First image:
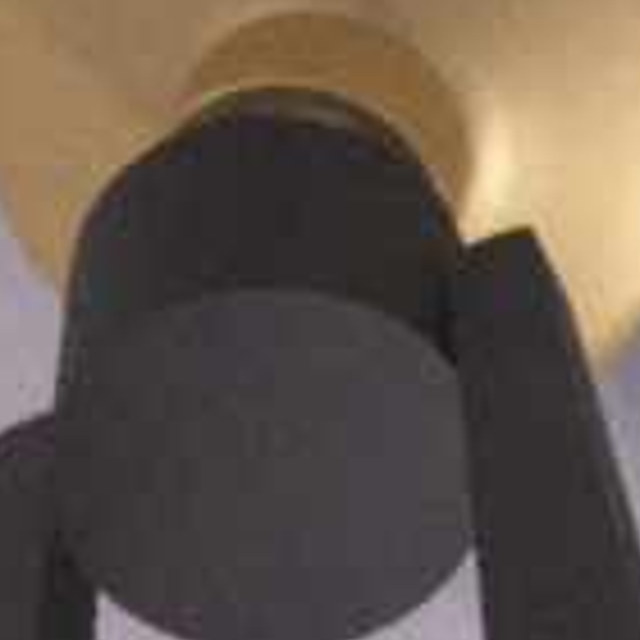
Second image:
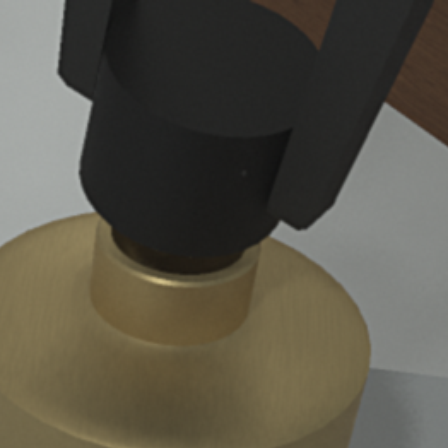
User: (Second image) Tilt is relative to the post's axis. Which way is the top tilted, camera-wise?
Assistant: Toward the camera.

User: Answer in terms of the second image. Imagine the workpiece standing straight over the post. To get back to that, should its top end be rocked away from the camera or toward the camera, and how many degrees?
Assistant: Away from the camera, 9.5 degrees.

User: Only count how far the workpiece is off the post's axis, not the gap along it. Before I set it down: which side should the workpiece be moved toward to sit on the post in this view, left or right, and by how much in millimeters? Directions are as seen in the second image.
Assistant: Right, 0.6 millimeters

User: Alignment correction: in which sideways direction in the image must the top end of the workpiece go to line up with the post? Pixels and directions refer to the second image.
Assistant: Left

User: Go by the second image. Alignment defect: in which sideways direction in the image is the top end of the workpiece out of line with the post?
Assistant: Right
